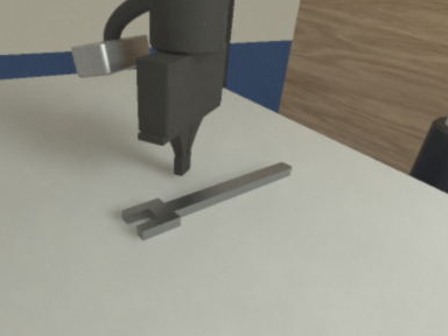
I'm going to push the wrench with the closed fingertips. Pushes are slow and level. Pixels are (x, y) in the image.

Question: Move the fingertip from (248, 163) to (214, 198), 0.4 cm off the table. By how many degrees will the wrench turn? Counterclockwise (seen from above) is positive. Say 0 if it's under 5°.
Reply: -11
